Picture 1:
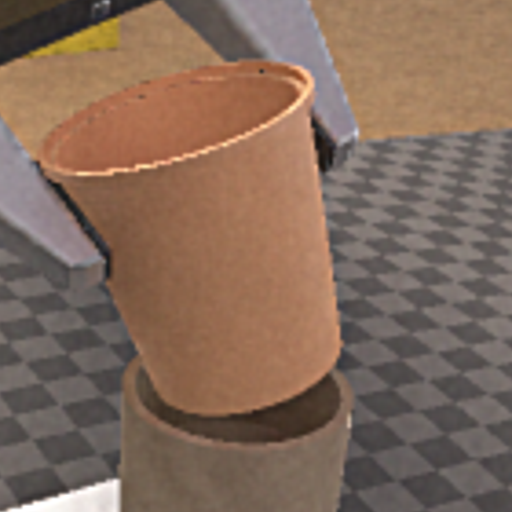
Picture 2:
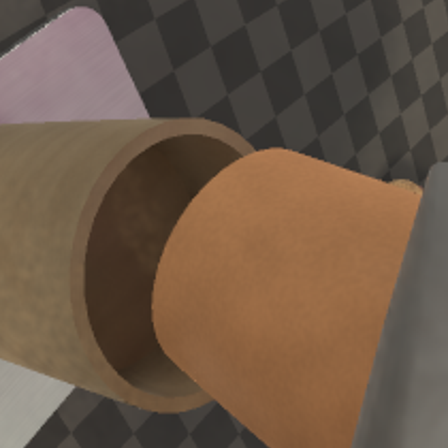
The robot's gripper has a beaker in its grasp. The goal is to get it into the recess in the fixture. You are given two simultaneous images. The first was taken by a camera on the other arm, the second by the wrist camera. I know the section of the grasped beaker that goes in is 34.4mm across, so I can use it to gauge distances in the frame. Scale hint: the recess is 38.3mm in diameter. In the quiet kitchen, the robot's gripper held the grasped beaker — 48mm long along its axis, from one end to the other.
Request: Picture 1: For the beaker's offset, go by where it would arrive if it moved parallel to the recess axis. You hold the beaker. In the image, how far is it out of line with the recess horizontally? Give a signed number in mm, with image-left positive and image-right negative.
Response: -1.2 mm

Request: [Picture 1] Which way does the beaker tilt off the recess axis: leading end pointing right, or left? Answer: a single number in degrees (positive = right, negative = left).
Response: 18

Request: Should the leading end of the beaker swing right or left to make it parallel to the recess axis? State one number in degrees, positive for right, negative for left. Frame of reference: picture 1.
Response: -18

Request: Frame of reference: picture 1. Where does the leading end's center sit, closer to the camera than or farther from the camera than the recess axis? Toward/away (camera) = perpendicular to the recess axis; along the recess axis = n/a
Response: Closer
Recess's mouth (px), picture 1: (238, 387)
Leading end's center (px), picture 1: (247, 359)
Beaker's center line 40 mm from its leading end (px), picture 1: (186, 156)
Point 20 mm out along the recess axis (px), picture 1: (246, 289)
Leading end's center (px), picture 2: (245, 263)
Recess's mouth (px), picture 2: (190, 267)
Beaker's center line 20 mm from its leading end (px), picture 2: (352, 326)
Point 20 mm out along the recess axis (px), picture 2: (294, 283)
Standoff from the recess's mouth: 7.8 mm
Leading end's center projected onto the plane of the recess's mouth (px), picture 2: (207, 257)
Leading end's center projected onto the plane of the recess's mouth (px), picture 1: (243, 396)

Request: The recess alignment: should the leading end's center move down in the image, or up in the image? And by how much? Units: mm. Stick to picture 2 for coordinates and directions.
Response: Down, 1.7 mm
